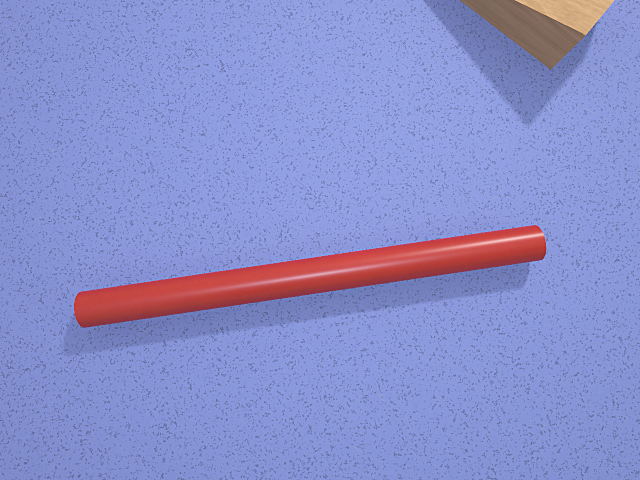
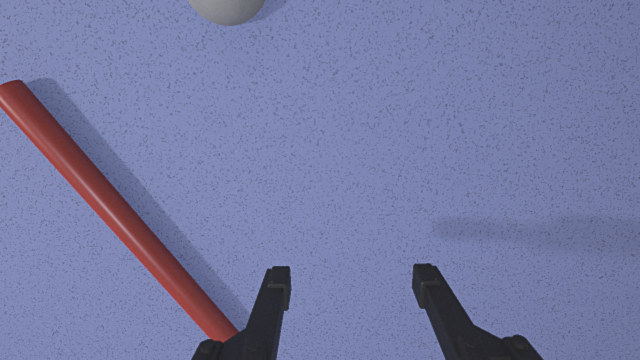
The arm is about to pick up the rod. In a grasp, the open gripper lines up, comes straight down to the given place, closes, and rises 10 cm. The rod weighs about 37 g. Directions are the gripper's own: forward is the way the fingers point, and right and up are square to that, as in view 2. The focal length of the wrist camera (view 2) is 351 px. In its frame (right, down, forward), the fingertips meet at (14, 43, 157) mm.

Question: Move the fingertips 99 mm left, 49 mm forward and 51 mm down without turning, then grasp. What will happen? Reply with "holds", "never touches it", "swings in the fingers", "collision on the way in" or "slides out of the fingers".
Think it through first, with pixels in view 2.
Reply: Open fingertips: (146, 304) and (231, 303)
Their height above the table: 13 mm
Way in: clear.
The fingers overlap it by 3 mm from their tips.
They meet a corner or a slope.
That's too steep for friction to hold.
Answer: slides out of the fingers
